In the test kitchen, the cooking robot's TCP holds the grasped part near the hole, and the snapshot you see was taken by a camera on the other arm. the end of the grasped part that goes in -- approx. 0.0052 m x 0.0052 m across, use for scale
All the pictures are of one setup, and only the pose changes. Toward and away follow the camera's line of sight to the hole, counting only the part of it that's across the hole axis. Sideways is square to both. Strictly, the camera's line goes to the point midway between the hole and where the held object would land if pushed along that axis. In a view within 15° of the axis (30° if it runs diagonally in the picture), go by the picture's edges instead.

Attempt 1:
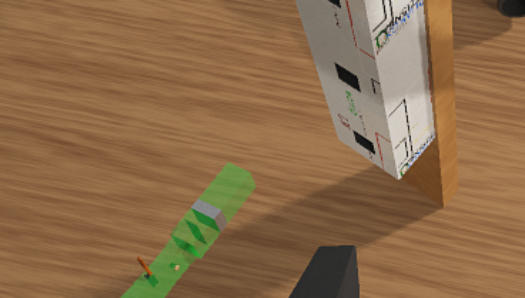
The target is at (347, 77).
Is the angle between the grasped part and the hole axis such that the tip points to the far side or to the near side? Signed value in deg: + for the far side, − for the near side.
9
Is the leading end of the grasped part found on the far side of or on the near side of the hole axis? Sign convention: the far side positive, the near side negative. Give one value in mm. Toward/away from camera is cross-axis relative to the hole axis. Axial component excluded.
-1

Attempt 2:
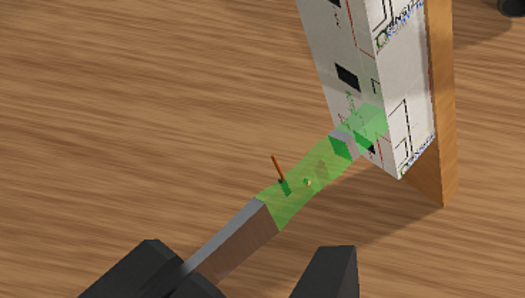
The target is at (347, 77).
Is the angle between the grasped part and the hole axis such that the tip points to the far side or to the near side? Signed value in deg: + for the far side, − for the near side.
7
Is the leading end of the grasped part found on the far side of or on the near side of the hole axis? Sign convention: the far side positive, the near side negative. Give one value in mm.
-6

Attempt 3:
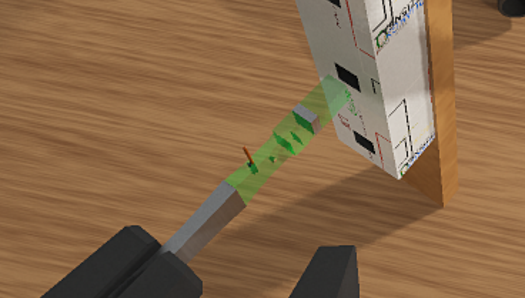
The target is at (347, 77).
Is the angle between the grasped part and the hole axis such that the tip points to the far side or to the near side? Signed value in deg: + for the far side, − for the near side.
0
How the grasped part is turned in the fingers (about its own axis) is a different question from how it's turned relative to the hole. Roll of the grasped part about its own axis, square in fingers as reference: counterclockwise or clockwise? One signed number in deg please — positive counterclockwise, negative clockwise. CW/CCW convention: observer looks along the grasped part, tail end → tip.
0
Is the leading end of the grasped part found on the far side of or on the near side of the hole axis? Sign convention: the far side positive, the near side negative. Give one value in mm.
0

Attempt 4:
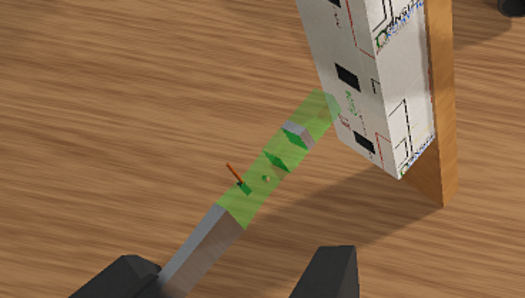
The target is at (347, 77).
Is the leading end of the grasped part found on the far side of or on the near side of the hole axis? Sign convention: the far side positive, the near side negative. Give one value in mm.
-2

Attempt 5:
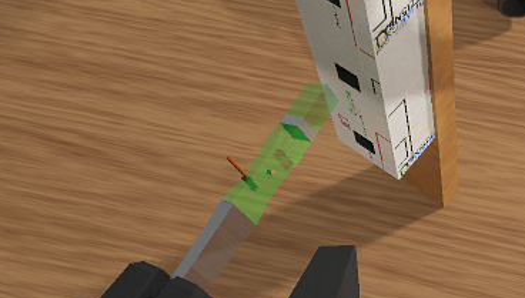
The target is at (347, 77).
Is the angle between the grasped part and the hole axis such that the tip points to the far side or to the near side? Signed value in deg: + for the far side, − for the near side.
6
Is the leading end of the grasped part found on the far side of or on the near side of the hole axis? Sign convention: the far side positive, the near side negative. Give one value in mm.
-1

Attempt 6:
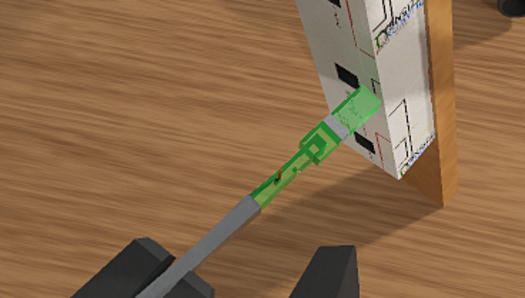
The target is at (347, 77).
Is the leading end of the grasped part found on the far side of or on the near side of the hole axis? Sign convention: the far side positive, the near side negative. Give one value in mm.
-9
